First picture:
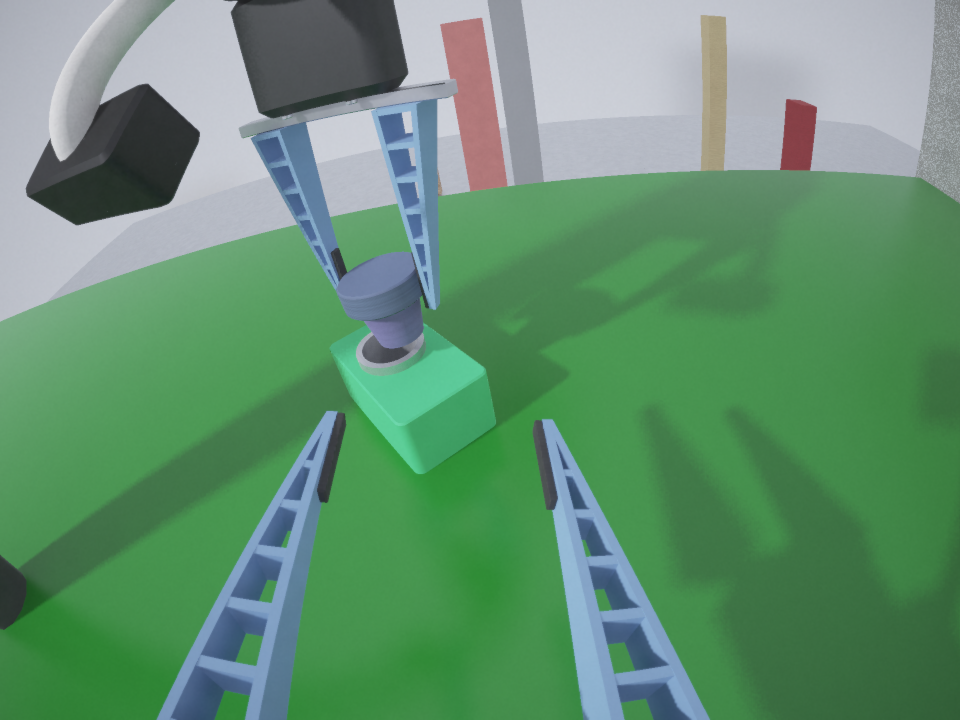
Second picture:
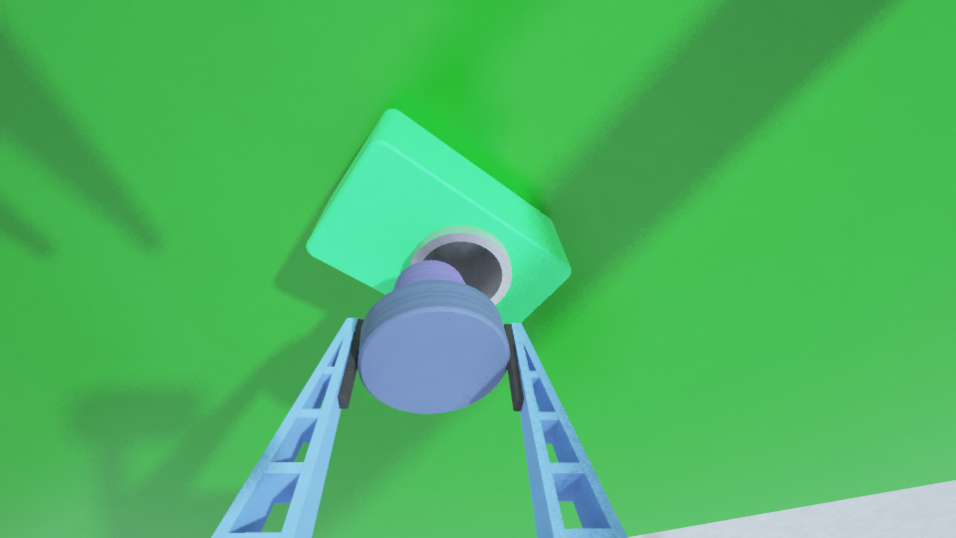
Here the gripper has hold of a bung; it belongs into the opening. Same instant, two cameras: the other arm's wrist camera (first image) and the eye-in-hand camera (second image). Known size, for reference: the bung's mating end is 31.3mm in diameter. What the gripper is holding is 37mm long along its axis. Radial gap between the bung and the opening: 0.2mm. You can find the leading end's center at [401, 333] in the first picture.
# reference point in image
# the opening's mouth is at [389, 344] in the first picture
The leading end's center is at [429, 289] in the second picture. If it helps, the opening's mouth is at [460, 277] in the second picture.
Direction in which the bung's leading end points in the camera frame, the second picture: [-0.14, -0.57, 0.81]
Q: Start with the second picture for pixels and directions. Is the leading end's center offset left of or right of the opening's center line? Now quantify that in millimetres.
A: 11.3 mm left
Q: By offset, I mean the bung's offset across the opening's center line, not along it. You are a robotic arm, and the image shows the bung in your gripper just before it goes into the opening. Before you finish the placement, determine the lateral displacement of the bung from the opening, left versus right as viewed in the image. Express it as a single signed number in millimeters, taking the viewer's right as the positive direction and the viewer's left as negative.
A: -11.3 mm
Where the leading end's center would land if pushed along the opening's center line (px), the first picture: [406, 348]
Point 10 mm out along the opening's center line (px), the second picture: [461, 293]
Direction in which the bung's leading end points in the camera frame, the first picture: [0.23, 0.76, 0.60]
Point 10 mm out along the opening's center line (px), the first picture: [384, 329]
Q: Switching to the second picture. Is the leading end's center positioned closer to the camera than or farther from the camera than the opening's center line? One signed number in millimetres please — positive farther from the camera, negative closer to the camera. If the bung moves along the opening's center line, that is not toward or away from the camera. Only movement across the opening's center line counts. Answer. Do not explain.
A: -1.7
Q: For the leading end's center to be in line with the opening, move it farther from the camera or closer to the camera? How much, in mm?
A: 1.7 mm farther
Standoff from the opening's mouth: 9.7 mm
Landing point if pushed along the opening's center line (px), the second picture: [430, 273]
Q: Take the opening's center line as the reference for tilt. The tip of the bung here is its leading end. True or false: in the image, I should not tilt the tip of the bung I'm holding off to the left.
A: True
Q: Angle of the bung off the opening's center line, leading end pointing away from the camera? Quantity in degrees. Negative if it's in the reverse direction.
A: 0
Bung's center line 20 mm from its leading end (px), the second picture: [432, 327]
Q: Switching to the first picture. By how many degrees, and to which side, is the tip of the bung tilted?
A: 4° to the right
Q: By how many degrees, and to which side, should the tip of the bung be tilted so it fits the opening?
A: 4° to the left
